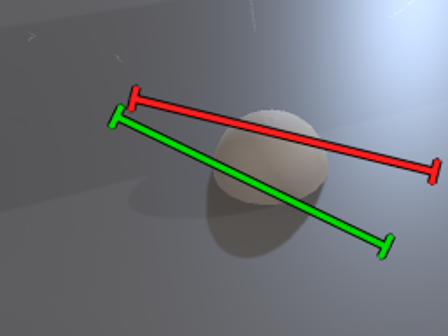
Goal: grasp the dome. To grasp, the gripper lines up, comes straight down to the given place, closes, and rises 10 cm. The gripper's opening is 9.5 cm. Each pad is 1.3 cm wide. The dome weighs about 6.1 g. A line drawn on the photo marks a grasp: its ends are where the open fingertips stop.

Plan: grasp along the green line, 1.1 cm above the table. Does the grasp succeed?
No.
